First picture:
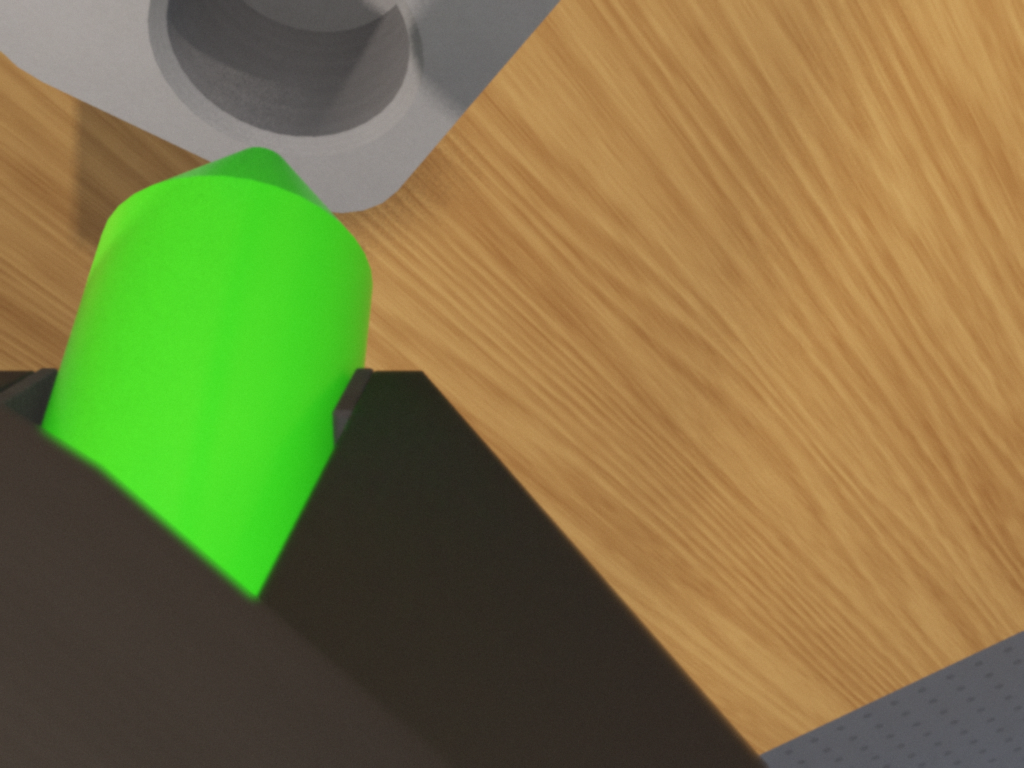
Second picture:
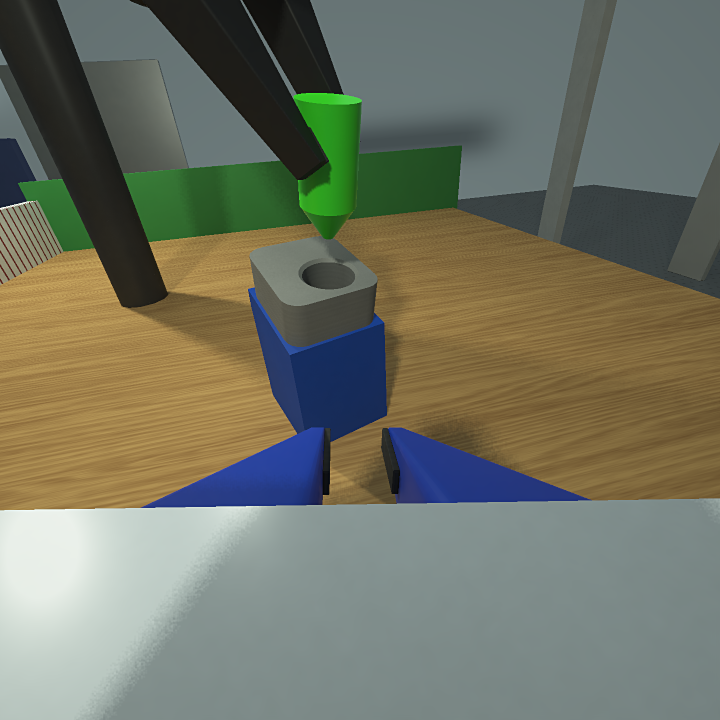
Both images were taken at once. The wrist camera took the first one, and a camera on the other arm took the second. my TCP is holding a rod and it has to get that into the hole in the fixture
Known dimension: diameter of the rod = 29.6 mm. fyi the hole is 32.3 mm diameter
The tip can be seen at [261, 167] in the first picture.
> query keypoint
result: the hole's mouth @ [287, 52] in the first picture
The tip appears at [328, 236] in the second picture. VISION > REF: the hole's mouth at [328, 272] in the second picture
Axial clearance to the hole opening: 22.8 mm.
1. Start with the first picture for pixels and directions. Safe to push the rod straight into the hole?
Yes. It's lined up and straight, so slide it straight in.
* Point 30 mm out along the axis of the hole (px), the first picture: [256, 210]
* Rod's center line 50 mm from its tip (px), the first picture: [187, 531]
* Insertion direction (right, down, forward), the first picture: [0.00, -0.80, 0.60]
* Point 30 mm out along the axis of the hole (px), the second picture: [328, 224]
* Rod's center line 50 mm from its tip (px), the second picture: [327, 133]
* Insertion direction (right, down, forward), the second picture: [-0.06, 0.73, 0.68]
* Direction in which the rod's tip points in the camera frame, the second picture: [-0.06, 0.73, 0.68]
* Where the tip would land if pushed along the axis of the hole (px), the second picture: [328, 272]
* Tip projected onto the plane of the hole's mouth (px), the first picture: [285, 51]
